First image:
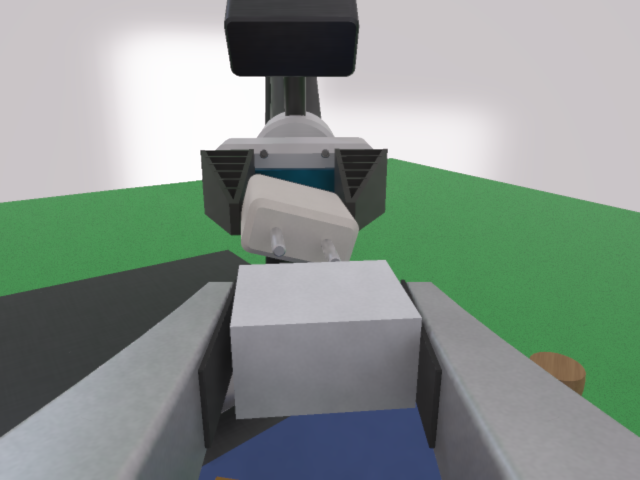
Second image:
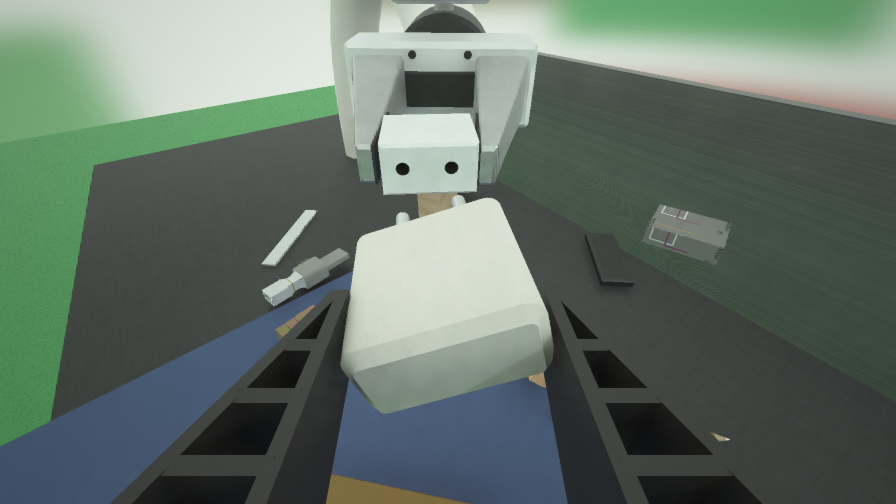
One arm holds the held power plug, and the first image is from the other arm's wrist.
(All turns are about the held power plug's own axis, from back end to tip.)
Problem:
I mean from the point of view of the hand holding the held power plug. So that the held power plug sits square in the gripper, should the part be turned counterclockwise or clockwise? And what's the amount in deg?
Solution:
Clockwise, 16 degrees
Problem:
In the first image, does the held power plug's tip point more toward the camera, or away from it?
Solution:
Toward
